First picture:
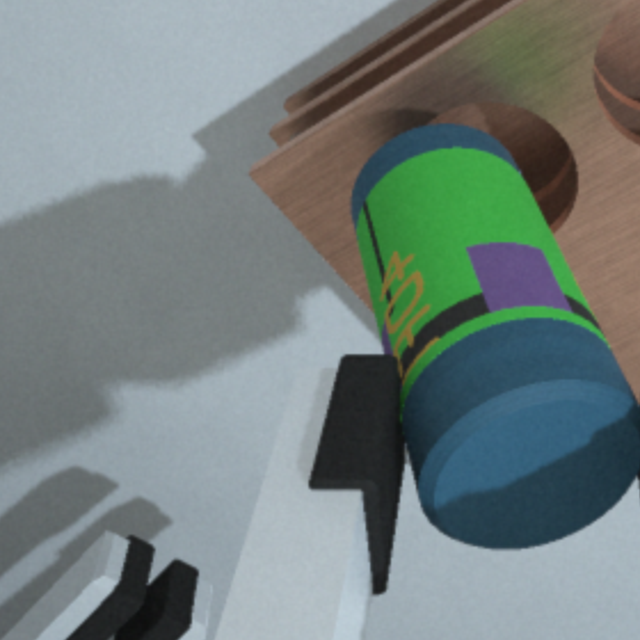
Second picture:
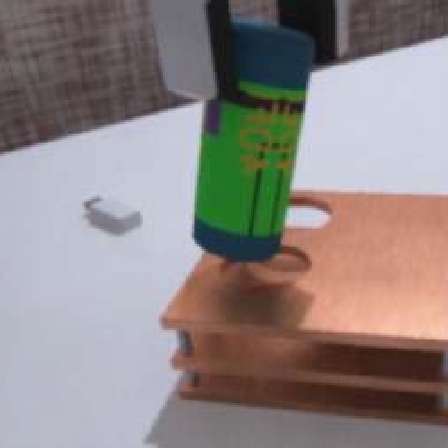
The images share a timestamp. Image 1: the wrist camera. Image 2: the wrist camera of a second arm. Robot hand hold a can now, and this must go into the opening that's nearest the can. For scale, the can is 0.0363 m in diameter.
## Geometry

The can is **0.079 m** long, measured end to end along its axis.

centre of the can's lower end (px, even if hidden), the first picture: (435, 194)
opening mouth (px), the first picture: (490, 183)
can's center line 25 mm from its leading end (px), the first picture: (461, 264)
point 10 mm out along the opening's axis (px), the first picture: (488, 205)
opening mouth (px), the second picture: (265, 265)
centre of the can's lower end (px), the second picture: (236, 246)
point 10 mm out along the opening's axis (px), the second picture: (263, 244)
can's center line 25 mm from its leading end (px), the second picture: (244, 185)
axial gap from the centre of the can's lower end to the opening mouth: 12.2 mm
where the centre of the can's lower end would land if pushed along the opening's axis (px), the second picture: (239, 273)
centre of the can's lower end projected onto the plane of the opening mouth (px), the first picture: (439, 167)

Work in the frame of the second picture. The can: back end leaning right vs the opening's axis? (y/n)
yes

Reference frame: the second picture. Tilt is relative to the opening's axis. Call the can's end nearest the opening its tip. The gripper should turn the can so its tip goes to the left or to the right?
So the tip goes to the right.

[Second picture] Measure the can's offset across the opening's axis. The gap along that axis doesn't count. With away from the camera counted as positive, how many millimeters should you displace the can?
3.6 mm

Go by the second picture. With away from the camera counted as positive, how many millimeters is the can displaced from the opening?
-3.6 mm

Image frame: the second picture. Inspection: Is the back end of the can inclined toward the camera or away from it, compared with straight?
The back end is inclined 6.4° away from the camera.

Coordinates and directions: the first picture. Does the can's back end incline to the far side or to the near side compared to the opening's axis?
far side
